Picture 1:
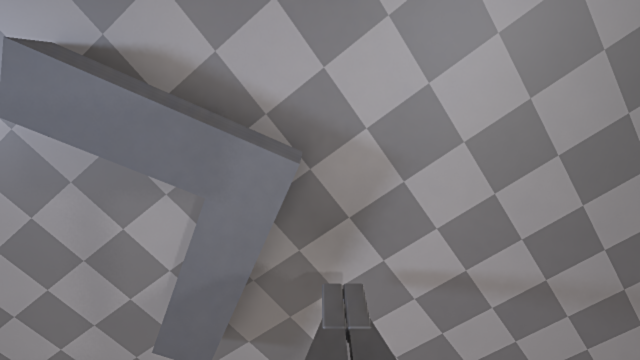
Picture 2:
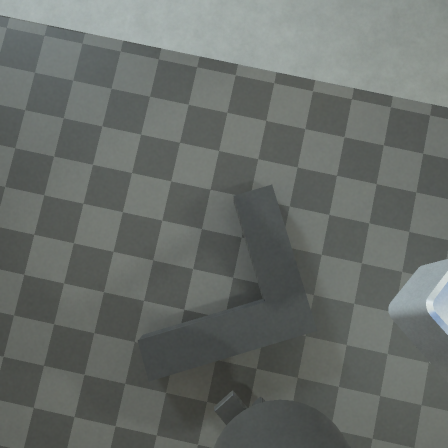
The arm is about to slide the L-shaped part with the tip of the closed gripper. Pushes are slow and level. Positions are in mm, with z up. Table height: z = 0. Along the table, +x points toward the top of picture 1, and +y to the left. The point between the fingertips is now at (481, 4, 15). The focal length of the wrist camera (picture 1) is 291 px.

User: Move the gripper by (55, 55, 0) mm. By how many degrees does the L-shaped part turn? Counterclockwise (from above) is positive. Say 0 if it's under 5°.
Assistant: 19
